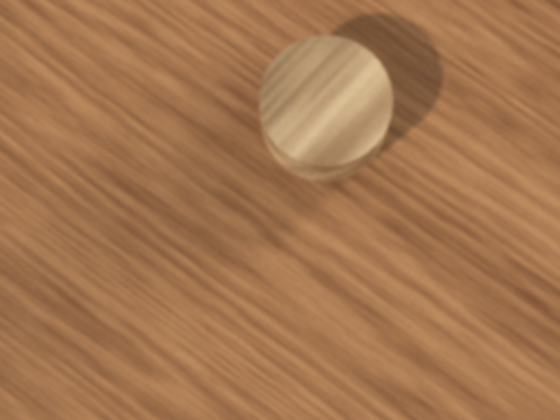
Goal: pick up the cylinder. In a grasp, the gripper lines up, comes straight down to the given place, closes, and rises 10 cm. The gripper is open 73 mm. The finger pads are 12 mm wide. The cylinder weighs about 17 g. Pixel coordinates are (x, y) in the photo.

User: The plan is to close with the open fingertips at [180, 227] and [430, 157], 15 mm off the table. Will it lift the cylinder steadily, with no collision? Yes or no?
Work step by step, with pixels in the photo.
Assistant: Way in: clear.
The fingers overlap it by 11 mm from their tips.
They only catch its edge, so the first finger pushes it aside.
Answer: No
